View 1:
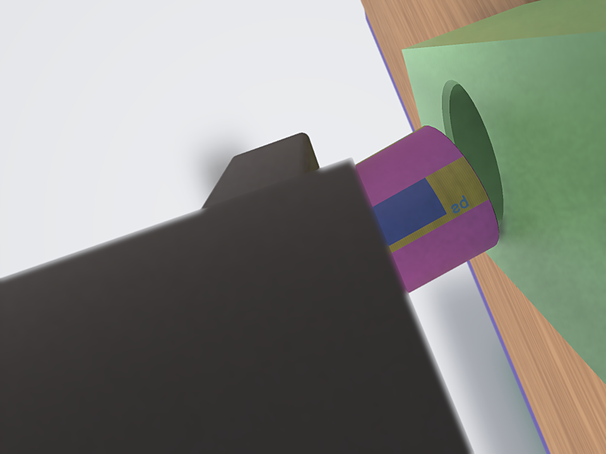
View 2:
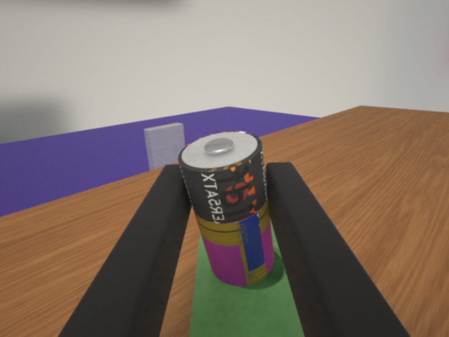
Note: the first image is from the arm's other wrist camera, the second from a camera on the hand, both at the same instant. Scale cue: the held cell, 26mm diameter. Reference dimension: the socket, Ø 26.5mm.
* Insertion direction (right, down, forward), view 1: [0.94, -0.31, -0.13]
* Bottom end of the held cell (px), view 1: [457, 185]

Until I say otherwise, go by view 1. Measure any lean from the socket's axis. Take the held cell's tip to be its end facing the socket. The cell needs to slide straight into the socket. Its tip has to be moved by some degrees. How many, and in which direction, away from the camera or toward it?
5 degrees, toward the camera.

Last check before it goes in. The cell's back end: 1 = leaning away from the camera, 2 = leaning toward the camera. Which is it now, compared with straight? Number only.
2
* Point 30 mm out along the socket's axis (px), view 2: [253, 198]
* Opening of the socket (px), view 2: [251, 261]
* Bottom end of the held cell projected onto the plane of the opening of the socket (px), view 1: [477, 179]
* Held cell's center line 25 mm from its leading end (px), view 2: [232, 210]
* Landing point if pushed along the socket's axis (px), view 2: [241, 265]
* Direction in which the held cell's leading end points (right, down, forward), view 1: [0.87, -0.49, -0.04]

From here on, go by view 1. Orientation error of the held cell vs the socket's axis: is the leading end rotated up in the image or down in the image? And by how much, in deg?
11° up

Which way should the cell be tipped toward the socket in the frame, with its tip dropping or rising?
dropping
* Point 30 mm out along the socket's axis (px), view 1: [318, 206]
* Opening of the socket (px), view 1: [469, 155]
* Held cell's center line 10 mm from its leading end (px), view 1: [410, 211]
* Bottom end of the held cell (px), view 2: [241, 257]
